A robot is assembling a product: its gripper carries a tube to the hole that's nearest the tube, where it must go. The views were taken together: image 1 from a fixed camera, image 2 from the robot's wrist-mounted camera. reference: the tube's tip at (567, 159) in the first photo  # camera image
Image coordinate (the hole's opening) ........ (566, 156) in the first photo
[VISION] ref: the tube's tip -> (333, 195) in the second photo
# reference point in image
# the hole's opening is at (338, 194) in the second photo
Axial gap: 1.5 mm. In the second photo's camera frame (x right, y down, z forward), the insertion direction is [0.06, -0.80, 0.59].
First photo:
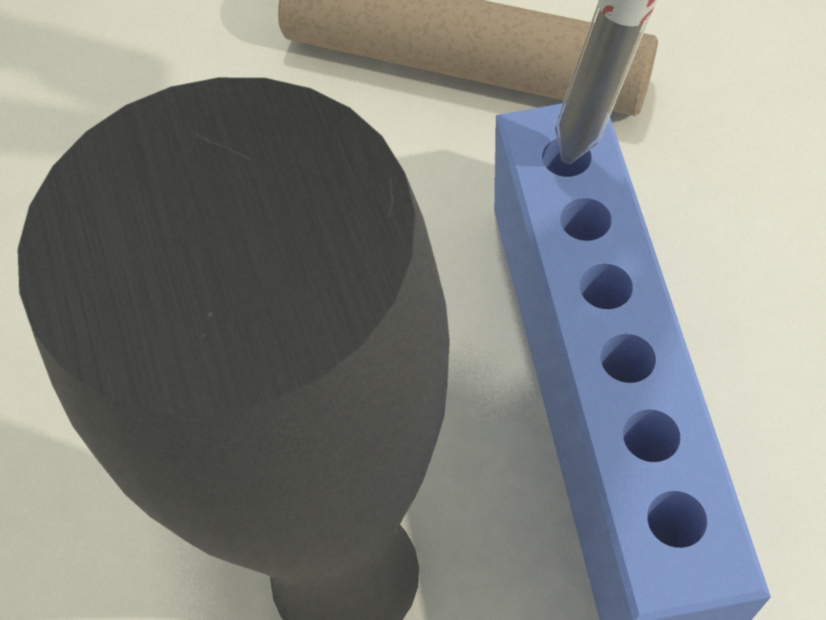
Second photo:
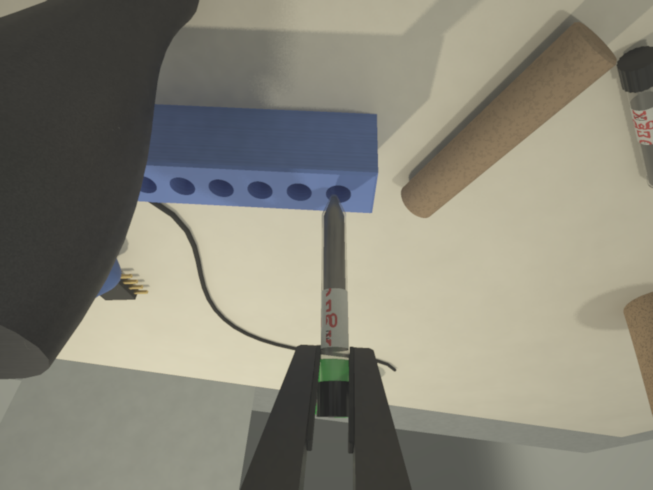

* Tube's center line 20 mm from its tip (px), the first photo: (592, 93)
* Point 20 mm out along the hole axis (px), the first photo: (573, 97)
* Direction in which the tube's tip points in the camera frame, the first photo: [-0.14, 0.56, 0.82]
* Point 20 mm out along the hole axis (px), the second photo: (336, 231)
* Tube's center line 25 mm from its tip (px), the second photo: (334, 250)
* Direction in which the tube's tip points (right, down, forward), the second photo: [0.00, -0.91, 0.41]
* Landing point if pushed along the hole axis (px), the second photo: (334, 193)
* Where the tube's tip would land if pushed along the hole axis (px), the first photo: (566, 163)
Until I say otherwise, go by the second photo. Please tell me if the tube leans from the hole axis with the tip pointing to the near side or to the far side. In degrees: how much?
12 deg to the near side
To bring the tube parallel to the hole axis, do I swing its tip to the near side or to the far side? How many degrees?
12 deg to the far side
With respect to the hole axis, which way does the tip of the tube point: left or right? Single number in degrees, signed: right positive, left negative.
-3
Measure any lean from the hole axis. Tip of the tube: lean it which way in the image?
Right
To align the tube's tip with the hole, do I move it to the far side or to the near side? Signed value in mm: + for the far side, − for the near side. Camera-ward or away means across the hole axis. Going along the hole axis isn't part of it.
0
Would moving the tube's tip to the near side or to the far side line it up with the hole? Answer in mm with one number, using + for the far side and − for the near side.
0
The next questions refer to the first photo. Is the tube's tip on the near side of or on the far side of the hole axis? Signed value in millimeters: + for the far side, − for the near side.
-2
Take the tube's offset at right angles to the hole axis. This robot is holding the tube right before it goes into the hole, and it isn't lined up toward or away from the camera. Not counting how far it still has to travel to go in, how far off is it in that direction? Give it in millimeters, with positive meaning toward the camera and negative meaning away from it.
+2 mm
